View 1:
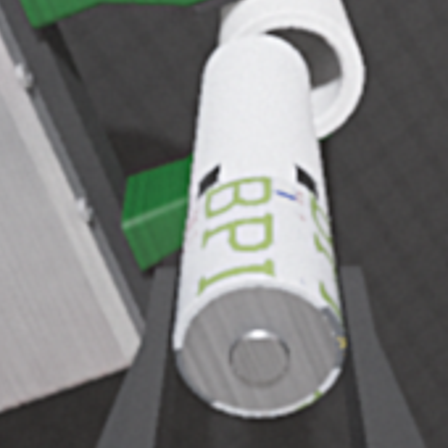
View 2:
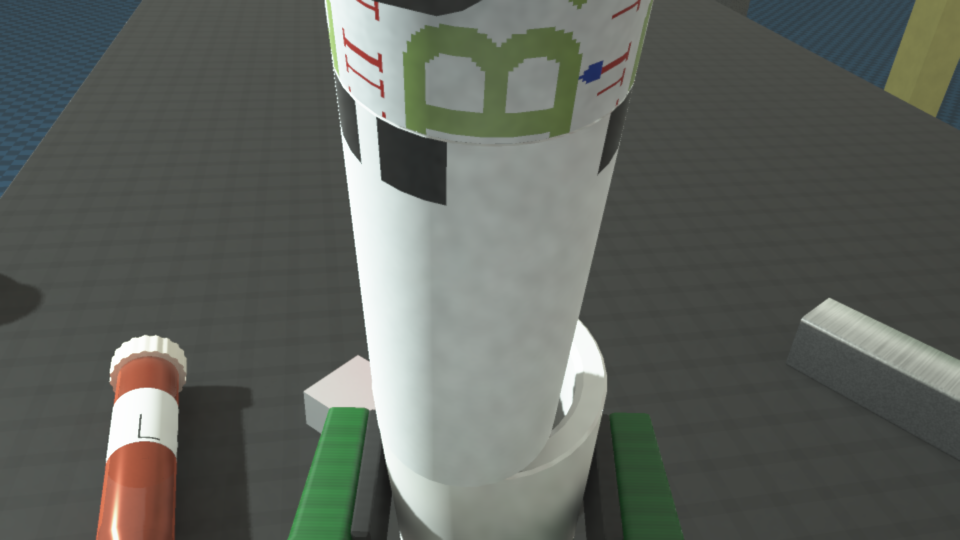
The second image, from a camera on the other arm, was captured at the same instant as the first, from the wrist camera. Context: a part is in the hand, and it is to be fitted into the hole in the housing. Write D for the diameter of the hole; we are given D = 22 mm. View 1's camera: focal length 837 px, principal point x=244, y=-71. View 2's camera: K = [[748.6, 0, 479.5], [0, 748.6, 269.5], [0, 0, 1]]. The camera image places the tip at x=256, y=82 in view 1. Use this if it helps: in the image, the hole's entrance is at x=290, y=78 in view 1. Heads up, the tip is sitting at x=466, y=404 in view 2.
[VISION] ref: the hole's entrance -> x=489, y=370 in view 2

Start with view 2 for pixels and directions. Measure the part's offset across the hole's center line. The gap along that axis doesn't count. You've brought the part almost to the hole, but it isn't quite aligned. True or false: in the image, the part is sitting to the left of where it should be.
True
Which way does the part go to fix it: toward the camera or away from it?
Away from the camera, 6 mm.
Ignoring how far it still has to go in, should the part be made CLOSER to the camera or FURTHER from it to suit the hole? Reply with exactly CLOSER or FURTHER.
FURTHER
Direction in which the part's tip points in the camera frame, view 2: [-0.04, 0.65, 0.76]
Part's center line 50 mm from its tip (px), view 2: x=486, y=23
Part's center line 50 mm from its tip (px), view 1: x=257, y=243
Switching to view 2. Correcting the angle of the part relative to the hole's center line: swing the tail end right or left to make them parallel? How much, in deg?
Left, 2°
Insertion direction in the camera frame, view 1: [-0.01, -0.24, 0.97]
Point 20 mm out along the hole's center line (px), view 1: x=296, y=124
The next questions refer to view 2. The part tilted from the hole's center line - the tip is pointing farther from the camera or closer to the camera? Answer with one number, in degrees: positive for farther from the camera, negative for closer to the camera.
2
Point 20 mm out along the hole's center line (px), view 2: x=491, y=262
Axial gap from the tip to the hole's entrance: 2 mm
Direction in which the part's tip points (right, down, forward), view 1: [0.01, -0.29, 0.96]
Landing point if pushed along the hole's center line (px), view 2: x=466, y=415
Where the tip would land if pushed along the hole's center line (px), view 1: x=255, y=77
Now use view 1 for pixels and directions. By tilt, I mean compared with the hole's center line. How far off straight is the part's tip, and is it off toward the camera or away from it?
3°, toward the camera
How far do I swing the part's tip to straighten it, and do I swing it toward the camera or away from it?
3°, away from the camera
